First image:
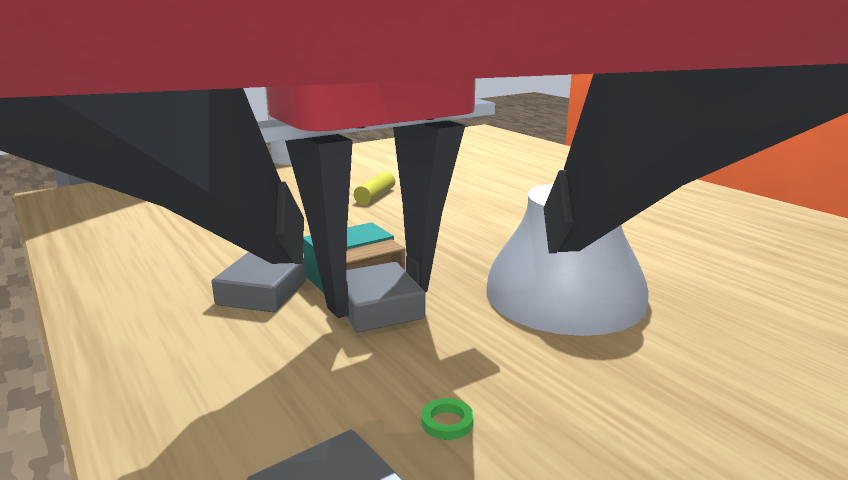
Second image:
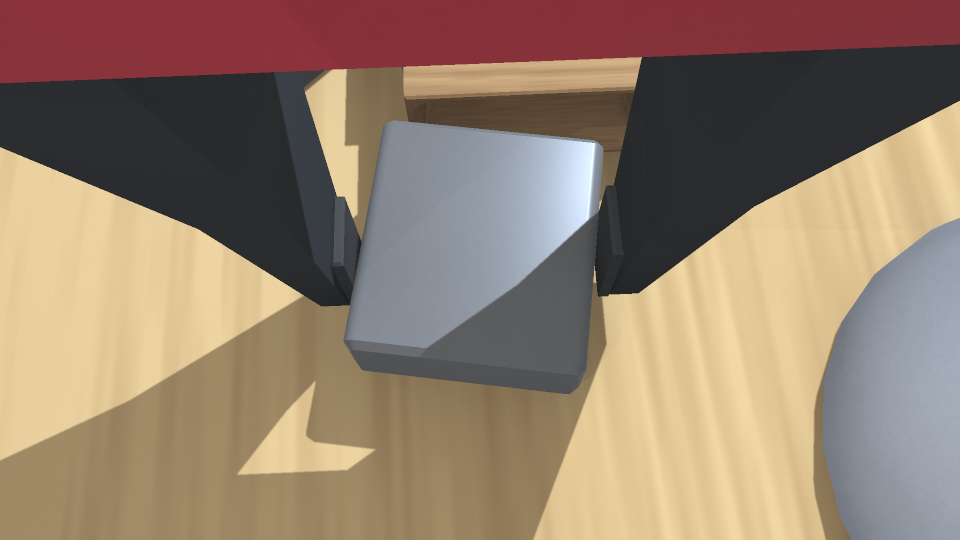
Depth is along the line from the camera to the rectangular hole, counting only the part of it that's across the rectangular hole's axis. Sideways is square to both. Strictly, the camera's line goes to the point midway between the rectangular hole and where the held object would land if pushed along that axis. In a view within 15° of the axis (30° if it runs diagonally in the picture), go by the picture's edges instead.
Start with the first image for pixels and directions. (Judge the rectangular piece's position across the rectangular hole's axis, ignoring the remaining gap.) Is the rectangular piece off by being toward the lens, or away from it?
Toward the lens, 4.9 mm.
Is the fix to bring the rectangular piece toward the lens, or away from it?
Away from the lens, 4.9 mm.
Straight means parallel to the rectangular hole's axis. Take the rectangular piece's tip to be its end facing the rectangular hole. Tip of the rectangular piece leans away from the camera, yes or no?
Yes
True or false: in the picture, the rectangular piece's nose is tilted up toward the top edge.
True
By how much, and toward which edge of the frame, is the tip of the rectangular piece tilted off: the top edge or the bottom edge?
7° toward the top edge
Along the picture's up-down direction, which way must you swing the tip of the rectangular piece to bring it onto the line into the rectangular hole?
Downward
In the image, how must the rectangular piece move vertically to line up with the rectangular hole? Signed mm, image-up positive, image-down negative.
+4.6 mm
